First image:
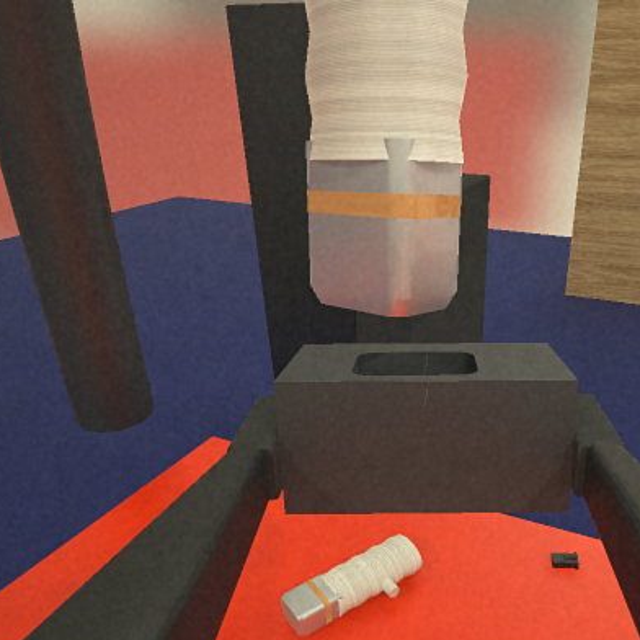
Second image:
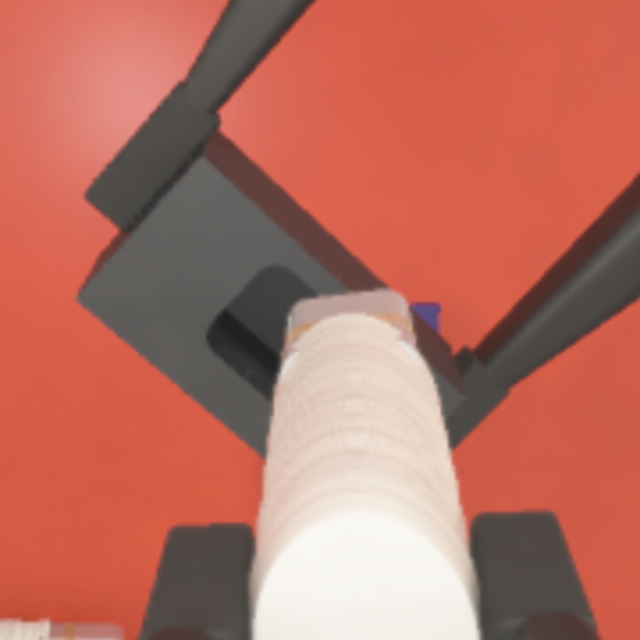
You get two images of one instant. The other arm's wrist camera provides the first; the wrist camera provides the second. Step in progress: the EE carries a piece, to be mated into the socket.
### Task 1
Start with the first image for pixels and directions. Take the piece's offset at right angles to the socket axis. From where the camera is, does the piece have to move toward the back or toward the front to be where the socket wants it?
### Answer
back
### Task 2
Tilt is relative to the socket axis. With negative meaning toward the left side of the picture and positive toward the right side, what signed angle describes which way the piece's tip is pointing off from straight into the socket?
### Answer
-2°
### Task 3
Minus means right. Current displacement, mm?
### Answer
6.0 mm
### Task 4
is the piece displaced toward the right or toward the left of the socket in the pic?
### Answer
toward the left
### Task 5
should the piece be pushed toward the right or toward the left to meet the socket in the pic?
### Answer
toward the right
